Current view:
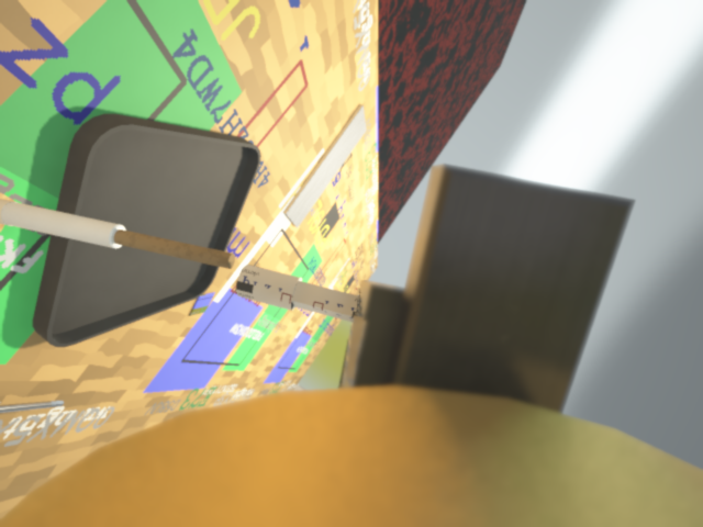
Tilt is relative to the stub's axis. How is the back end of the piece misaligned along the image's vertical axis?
Tilted down

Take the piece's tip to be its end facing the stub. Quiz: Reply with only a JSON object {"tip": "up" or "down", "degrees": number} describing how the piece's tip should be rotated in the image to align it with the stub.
{"tip": "down", "degrees": 2}

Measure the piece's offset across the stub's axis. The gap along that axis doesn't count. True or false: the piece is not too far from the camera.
False

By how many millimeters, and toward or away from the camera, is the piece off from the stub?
2.4 mm away from the camera.

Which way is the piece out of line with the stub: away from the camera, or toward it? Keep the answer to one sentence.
It is out of line away from the camera.

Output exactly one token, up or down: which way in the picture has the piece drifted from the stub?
down
